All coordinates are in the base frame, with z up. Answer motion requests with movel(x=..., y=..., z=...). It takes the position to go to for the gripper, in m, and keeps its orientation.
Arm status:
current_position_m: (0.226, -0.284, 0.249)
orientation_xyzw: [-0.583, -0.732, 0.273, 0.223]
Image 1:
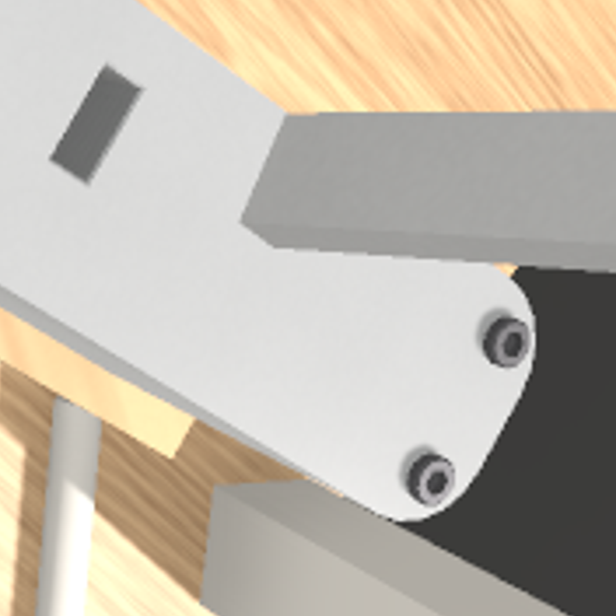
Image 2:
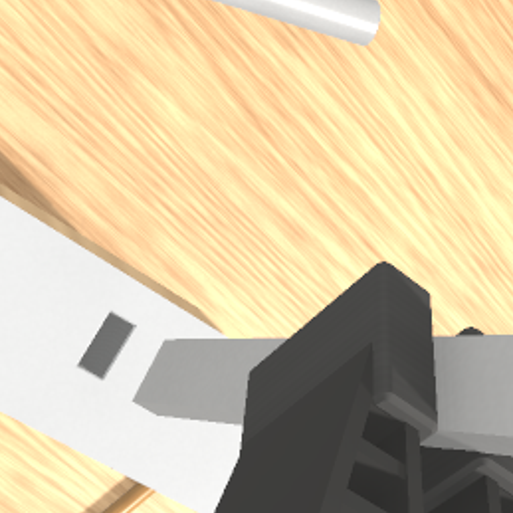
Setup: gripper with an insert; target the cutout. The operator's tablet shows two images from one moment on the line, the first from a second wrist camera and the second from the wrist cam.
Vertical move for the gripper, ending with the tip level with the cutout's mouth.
movel(x=0.226, y=-0.284, z=0.221)
